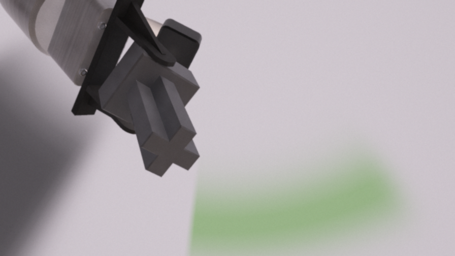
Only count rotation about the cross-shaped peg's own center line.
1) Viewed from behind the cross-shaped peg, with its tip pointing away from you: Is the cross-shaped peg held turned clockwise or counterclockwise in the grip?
counterclockwise
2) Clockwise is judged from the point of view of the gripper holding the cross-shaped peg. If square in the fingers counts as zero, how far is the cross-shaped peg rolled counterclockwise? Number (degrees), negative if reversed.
12.9
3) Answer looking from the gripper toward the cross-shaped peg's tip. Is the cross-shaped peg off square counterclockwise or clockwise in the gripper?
counterclockwise
